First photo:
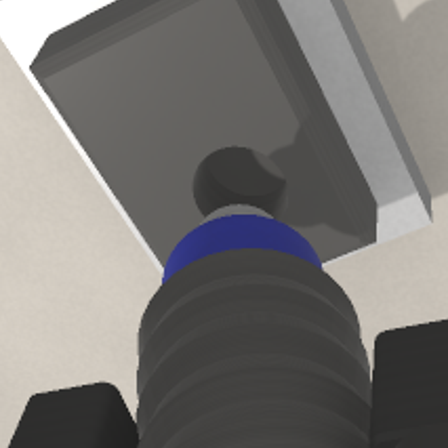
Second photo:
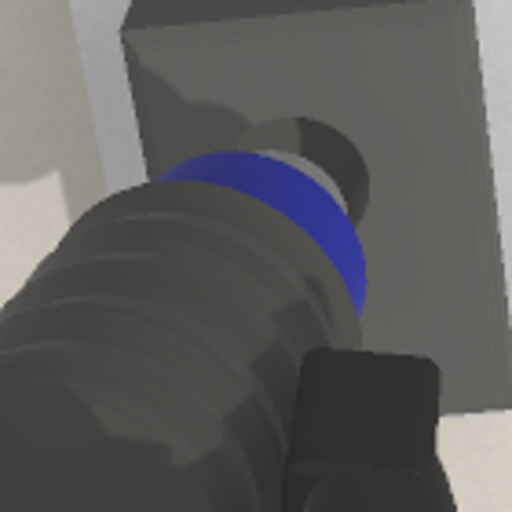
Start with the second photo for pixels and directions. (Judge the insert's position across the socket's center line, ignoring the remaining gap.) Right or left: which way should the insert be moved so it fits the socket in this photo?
right
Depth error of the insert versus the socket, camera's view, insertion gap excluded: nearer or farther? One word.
nearer
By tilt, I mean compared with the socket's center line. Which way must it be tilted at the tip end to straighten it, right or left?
left
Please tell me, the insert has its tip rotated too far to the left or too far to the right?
Too far to the right.
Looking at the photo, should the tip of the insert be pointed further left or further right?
It should be pointed further left.
